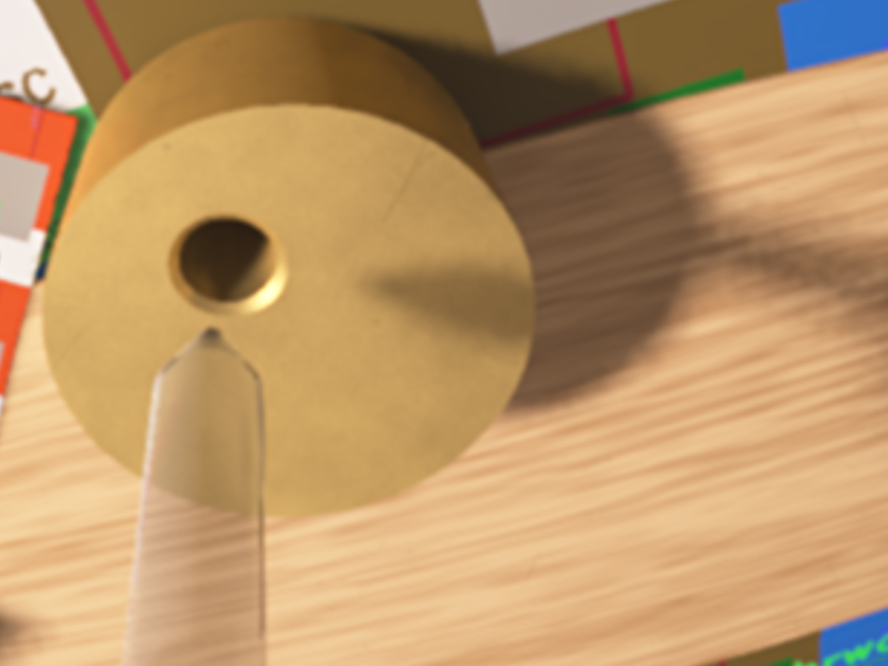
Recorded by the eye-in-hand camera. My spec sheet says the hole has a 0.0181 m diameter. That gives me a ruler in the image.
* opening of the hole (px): [227, 266]
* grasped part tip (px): [211, 337]
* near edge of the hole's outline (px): [229, 222]
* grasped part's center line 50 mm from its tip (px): [199, 571]
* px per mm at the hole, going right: 5.6
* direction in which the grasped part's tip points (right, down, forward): [0.00, -0.60, 0.80]
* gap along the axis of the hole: 25.0 mm
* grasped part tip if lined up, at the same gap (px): [224, 345]
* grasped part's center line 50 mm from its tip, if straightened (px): [199, 571]
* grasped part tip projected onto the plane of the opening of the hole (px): [215, 258]
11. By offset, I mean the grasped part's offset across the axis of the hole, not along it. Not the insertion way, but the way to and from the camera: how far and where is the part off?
1.4 mm too close to the camera
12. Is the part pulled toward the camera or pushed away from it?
pulled
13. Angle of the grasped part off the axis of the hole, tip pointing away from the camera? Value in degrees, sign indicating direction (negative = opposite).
0.0
